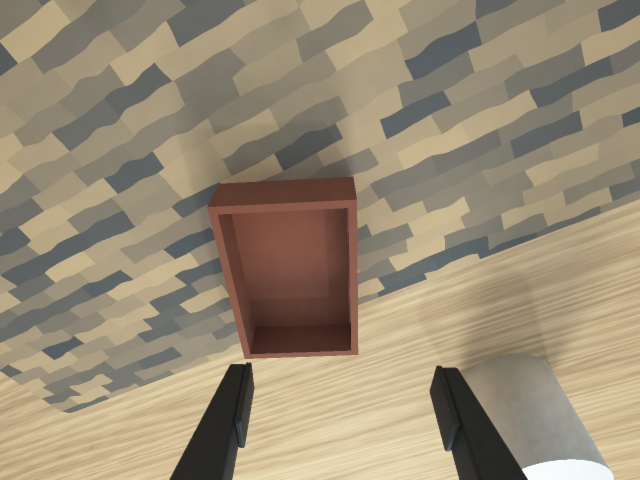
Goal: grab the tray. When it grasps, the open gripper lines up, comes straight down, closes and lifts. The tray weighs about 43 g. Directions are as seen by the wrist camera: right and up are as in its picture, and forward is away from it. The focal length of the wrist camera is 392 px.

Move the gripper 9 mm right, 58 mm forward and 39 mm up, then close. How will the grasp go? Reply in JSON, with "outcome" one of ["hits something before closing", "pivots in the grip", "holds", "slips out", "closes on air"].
{"outcome": "holds"}

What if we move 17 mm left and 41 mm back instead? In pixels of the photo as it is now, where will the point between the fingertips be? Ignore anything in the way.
[282, 433]

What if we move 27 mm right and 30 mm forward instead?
[400, 351]
